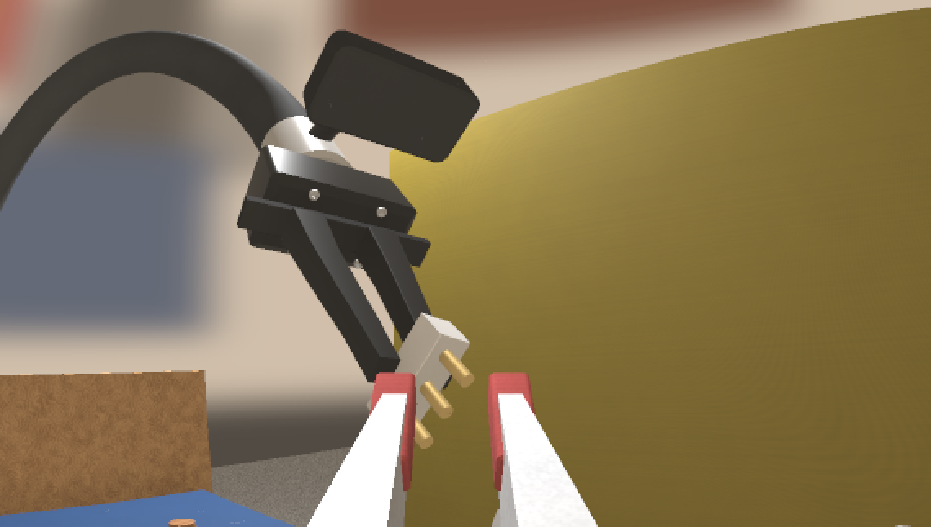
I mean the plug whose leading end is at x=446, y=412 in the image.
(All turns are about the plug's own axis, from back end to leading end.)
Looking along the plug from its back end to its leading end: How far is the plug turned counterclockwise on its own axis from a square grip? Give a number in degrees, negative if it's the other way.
9
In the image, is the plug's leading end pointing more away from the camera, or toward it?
toward
